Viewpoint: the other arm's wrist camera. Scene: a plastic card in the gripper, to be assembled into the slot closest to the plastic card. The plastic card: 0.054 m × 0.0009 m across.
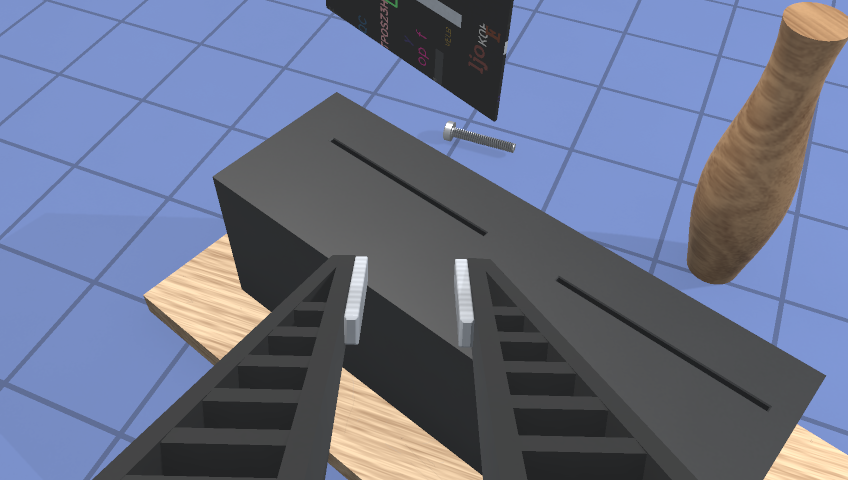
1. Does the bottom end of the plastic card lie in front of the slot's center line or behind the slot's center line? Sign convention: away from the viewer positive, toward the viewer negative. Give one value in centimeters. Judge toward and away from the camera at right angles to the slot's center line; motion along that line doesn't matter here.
-0.09
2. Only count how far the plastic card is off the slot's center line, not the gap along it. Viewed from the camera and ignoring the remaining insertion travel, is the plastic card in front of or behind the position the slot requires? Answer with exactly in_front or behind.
in_front
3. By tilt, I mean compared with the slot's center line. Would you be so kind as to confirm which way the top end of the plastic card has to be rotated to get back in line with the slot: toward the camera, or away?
Away
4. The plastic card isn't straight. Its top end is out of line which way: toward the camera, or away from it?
toward
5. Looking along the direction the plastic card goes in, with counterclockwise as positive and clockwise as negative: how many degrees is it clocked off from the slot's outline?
-4°
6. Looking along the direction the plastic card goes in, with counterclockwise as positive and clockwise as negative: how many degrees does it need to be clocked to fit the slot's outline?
4°
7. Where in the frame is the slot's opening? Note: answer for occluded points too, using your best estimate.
(404, 184)
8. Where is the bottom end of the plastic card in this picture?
(406, 61)
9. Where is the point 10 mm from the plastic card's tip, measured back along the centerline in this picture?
(407, 26)
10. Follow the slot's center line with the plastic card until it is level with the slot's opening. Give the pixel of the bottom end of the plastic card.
(407, 186)
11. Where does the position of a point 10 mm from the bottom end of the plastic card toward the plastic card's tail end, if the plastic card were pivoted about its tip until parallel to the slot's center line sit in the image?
(406, 23)
